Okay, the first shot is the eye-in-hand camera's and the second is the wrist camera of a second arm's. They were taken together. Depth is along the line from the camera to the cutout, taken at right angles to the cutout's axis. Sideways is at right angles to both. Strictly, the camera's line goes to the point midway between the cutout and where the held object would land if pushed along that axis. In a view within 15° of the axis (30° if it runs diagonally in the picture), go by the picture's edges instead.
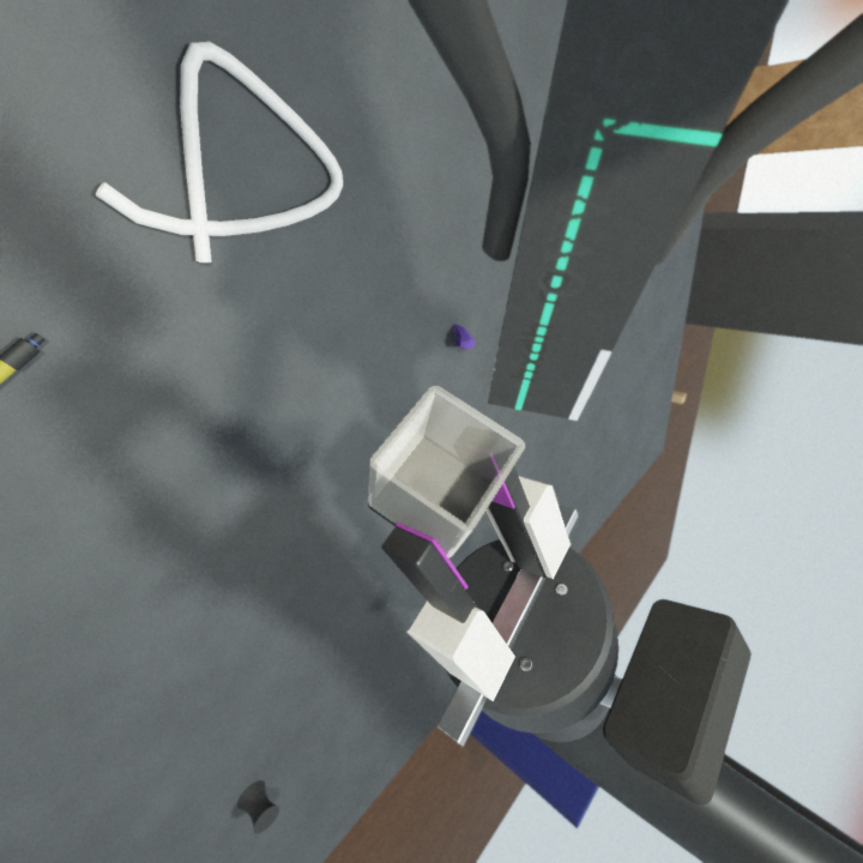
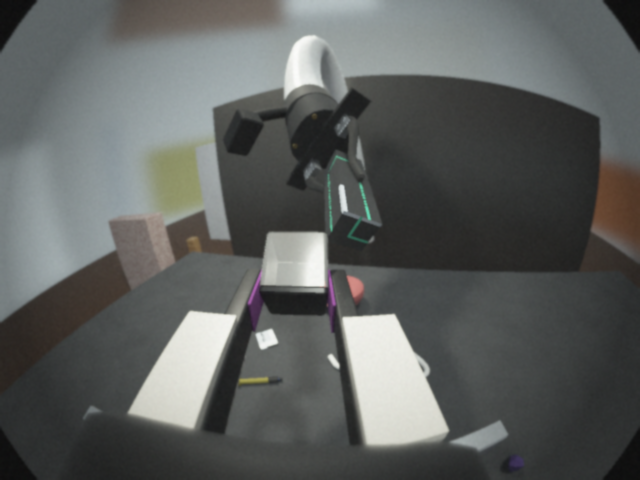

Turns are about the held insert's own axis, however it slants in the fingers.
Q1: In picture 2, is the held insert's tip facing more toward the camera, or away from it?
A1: toward
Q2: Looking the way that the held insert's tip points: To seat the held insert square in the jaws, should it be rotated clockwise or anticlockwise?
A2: anticlockwise
